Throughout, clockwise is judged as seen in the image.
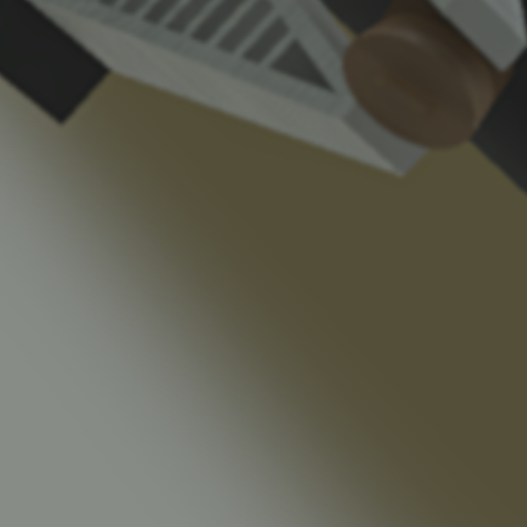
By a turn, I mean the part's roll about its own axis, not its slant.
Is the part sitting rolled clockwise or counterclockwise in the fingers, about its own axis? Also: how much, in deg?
10 deg counterclockwise
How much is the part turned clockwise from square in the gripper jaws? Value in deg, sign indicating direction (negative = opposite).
-10
